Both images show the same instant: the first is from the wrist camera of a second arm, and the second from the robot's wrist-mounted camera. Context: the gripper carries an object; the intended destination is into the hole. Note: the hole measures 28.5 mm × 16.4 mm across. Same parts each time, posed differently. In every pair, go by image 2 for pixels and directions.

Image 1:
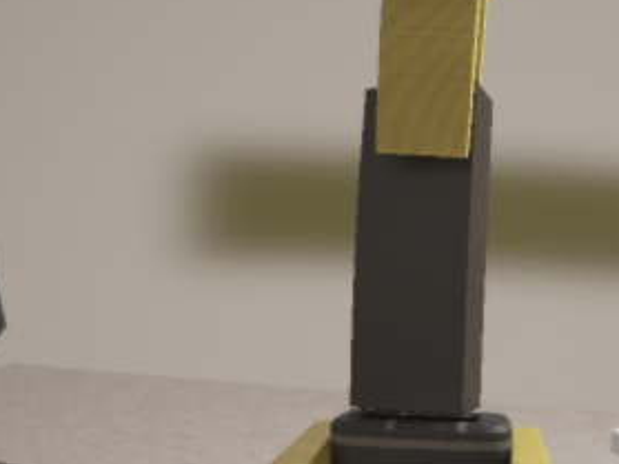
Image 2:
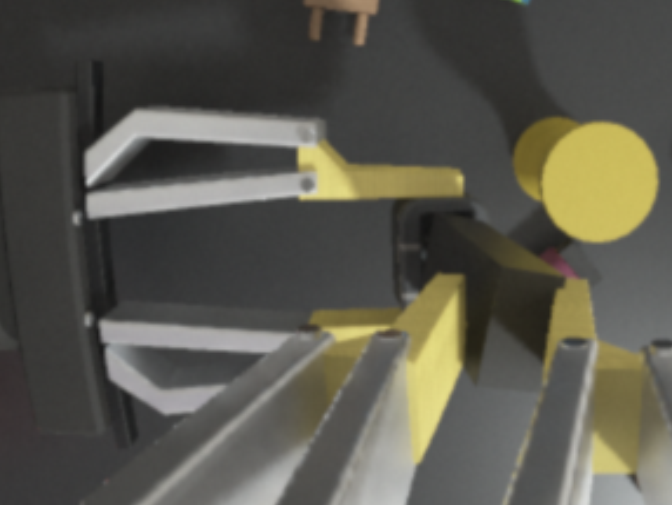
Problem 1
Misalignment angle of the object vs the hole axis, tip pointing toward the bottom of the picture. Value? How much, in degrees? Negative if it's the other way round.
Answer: 0

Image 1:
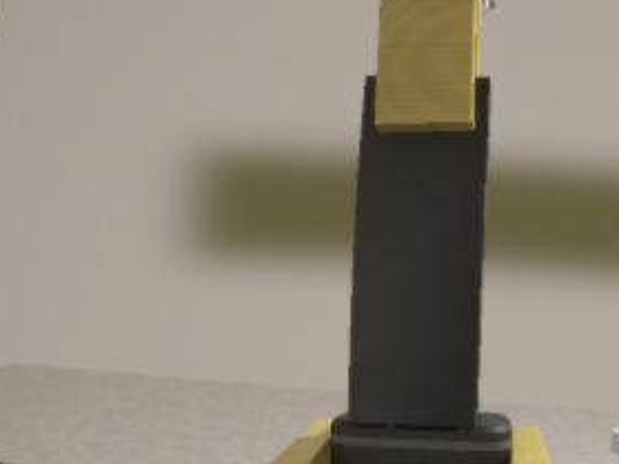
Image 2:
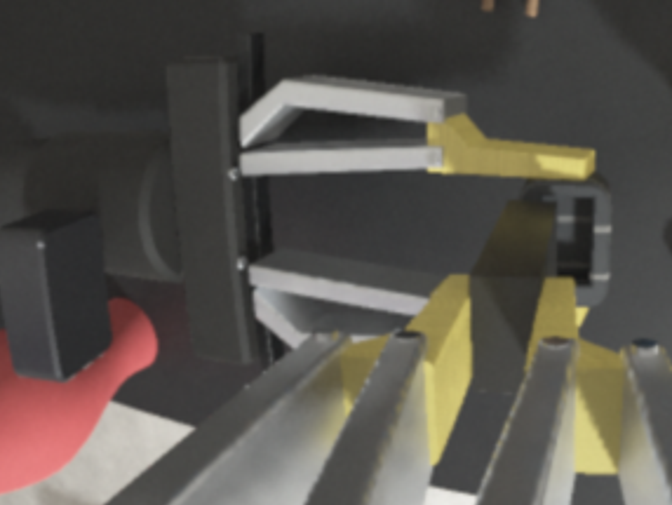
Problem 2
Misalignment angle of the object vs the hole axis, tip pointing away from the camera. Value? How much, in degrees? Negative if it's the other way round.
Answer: 0
